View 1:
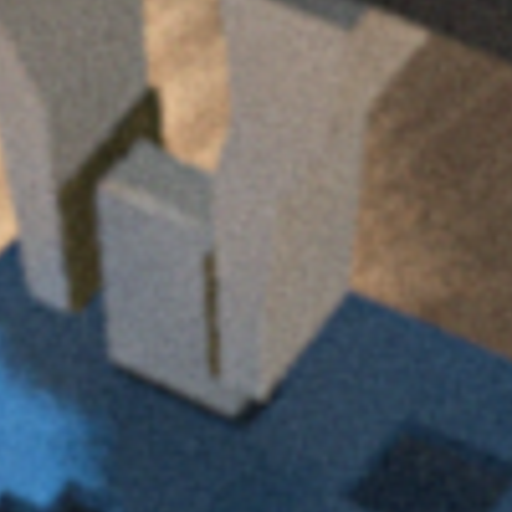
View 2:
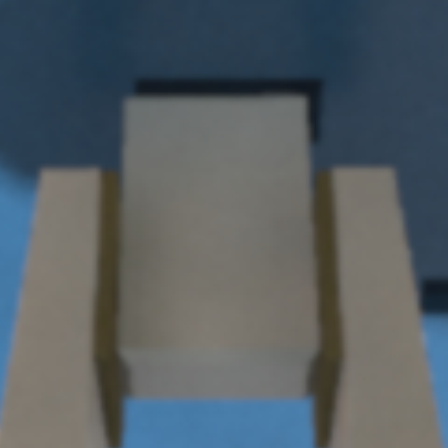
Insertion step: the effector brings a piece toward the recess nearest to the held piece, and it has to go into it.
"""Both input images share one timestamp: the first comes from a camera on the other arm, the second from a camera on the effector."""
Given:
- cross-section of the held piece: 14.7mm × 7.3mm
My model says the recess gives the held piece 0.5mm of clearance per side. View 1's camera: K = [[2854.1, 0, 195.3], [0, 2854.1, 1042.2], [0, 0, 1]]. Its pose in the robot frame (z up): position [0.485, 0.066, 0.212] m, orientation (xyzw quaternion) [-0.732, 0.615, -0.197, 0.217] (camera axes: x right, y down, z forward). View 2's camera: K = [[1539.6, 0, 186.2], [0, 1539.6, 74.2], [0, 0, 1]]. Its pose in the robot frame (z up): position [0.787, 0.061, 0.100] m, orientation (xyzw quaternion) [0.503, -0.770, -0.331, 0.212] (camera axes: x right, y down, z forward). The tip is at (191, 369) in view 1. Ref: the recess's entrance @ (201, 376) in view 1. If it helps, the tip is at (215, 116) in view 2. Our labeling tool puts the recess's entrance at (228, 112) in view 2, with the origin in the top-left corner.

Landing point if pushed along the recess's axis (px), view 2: (215, 112)
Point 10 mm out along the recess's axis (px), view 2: (230, 205)
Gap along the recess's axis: 0 mm
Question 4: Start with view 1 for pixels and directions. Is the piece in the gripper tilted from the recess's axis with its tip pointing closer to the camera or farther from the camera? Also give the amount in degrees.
5 degrees farther
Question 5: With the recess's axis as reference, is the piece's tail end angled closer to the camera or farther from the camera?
Closer
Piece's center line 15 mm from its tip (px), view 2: (217, 271)
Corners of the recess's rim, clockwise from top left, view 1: (157, 323), (289, 383), (245, 431), (113, 370)
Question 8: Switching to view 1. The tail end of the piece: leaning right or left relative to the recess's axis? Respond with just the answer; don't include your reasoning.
Left
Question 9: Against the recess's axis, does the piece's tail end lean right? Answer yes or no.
No
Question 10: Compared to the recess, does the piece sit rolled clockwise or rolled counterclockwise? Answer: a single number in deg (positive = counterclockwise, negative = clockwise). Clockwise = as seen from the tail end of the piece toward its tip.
0
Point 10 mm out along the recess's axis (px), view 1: (203, 299)
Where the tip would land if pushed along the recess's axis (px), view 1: (191, 372)
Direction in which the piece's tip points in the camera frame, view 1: [0.03, 0.49, 0.87]
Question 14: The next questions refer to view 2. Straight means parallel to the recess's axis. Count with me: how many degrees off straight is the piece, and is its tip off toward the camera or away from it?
6 degrees, toward the camera.
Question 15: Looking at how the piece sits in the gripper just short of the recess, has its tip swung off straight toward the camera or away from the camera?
Its tip has swung 6° toward the camera.
